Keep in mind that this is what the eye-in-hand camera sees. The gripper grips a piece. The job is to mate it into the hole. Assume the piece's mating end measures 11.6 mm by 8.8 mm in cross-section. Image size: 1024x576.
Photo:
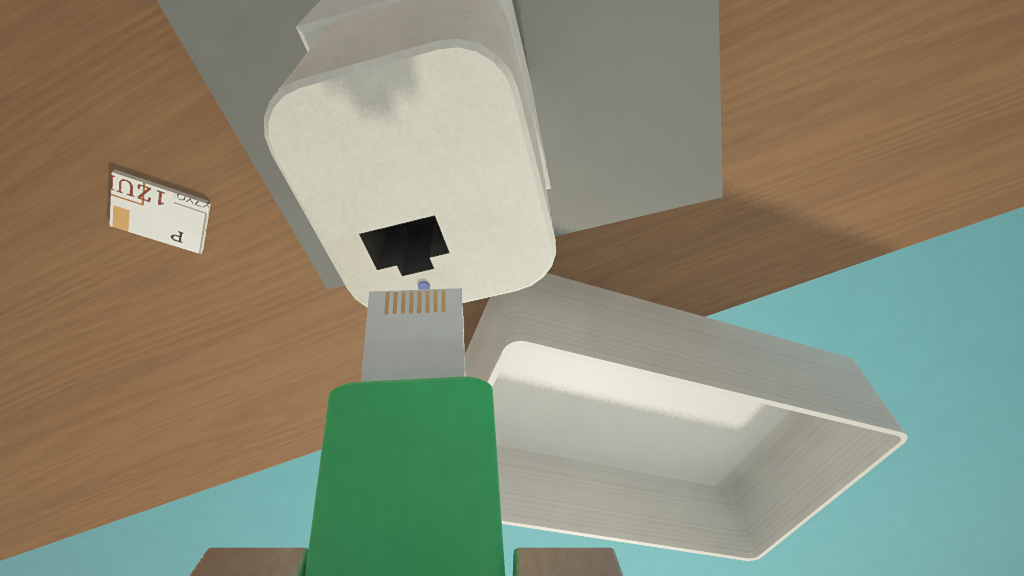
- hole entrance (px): (405, 243)
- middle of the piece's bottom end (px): (418, 304)
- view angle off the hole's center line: 34°
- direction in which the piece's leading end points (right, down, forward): [-0.09, -0.78, 0.61]
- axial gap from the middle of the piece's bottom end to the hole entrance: 16 mm
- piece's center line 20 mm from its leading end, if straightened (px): (402, 425)
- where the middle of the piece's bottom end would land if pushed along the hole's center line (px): (427, 238)
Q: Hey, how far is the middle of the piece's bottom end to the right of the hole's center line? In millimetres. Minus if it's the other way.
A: 3
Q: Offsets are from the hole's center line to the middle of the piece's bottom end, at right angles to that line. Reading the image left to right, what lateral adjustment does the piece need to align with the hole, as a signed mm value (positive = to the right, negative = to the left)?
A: -3 mm
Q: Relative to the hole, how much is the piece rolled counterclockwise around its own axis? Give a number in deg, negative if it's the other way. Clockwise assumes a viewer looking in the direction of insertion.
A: -16
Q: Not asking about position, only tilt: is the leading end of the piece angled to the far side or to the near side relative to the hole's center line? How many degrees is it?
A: 11° to the near side
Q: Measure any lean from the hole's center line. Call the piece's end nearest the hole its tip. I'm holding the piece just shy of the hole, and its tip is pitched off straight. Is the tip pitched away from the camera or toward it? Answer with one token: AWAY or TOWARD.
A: TOWARD
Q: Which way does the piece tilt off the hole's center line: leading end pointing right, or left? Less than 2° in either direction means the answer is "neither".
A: left
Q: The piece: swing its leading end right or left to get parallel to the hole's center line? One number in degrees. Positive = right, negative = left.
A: 5
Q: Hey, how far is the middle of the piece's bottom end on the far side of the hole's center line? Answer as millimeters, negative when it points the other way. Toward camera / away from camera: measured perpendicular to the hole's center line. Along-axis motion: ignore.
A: -2
